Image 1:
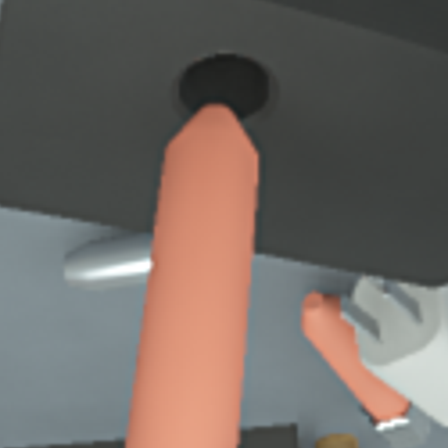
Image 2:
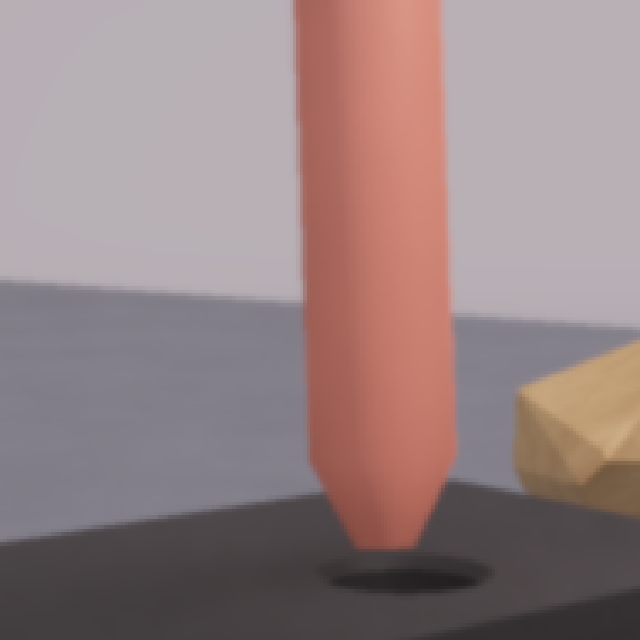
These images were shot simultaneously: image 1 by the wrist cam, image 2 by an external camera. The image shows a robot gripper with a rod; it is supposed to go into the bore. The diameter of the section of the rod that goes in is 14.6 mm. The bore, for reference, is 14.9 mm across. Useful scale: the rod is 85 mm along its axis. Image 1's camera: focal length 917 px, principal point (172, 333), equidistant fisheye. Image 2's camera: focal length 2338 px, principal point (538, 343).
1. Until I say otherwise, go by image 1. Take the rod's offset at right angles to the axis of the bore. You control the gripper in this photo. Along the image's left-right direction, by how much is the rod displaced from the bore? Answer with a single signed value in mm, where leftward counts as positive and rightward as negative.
+1.6 mm
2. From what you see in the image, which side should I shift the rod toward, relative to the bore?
The right
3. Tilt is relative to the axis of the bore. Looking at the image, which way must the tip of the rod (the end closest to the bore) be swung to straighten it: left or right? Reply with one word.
left
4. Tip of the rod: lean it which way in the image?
Left
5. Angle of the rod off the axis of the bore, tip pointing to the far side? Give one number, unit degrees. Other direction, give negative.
-6.3
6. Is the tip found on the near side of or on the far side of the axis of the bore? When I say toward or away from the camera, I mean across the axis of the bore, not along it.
Far side
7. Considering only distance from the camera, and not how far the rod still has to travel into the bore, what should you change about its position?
Move it closer to the camera
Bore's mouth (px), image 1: (225, 94)
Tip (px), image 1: (216, 116)
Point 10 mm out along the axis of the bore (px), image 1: (227, 137)
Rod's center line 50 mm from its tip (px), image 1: (185, 405)
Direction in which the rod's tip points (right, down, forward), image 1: [0.11, -0.89, 0.45]
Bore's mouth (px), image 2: (404, 572)
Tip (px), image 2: (385, 547)
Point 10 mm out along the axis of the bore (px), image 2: (405, 471)
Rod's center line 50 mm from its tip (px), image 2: (368, 41)
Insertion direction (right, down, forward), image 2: [-0.02, 0.99, 0.13]
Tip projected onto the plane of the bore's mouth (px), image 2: (385, 566)
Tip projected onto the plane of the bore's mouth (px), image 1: (215, 108)
